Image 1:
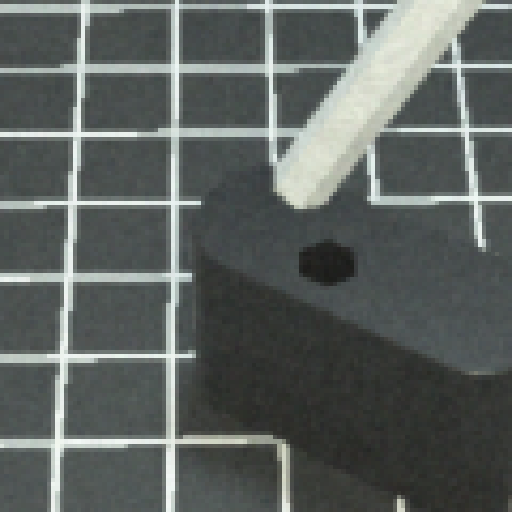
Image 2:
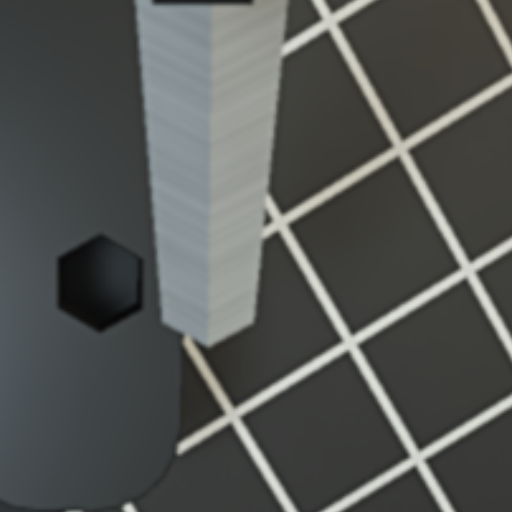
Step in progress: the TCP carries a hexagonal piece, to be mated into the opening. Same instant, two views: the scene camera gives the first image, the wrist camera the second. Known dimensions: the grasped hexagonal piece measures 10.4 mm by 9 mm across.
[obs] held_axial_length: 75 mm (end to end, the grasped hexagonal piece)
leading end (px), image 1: [299, 185]
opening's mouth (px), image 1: [328, 263]
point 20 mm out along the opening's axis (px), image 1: [331, 185]
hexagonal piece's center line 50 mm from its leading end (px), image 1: [436, 5]
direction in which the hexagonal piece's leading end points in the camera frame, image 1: [-0.43, 0.52, 0.74]
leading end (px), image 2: [208, 297]
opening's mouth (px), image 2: [100, 283]
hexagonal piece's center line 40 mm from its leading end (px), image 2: [210, 78]
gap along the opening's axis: 29 mm
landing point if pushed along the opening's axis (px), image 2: [187, 288]
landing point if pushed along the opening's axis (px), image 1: [296, 299]

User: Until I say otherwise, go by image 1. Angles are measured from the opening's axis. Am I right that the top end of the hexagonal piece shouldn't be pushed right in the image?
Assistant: Yes

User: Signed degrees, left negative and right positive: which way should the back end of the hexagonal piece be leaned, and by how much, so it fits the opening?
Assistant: -24°

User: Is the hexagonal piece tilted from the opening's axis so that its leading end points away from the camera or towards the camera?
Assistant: away

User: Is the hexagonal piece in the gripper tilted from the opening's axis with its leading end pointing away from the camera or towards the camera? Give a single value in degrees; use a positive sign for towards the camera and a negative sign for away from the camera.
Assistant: -8

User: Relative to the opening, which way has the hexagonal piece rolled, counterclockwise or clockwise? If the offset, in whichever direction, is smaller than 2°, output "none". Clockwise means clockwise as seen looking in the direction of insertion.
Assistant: none

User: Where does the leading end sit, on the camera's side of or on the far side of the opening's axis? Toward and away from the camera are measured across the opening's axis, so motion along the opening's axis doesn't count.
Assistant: camera's side

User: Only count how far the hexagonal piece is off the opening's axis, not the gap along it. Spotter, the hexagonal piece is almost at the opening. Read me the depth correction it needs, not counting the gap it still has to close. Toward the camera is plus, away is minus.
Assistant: -9 mm

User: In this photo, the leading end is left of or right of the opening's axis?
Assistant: left

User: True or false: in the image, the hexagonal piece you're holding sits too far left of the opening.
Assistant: True

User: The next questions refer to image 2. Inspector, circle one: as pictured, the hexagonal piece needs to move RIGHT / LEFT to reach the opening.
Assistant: Left

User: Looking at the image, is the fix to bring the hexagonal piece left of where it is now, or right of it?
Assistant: The fix is to bring it left.
